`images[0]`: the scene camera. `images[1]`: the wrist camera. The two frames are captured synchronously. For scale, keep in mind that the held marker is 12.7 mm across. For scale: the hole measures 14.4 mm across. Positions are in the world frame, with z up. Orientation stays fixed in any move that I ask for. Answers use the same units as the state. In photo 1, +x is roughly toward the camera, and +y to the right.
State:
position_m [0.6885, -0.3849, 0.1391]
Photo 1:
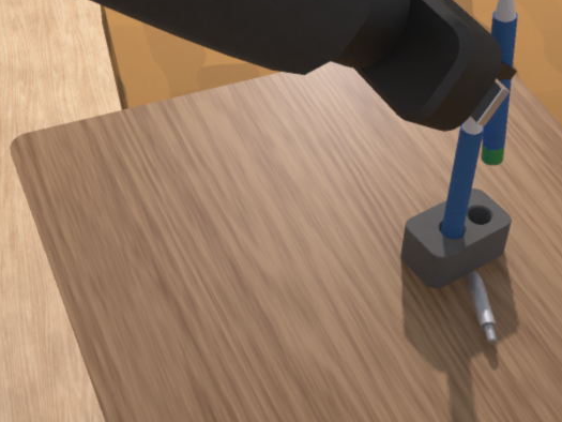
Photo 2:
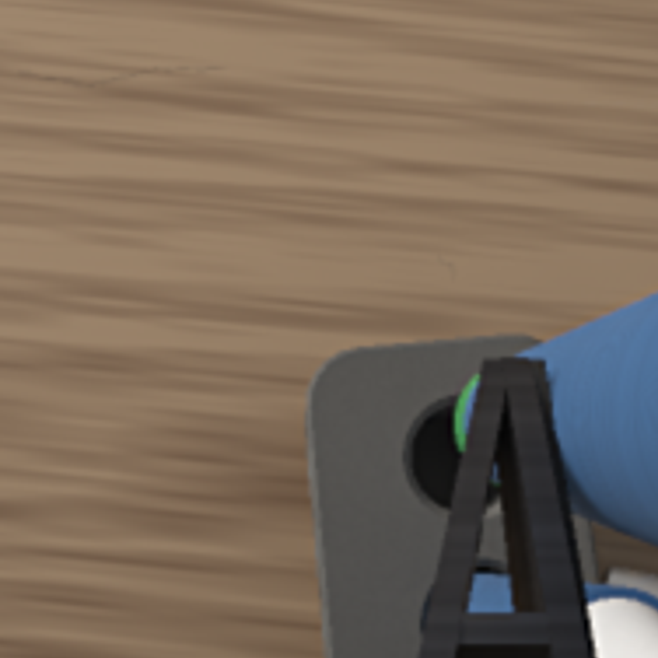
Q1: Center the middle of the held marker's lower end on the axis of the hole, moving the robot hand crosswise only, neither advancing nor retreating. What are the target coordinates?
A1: [0.6887, -0.3851, 0.1391]
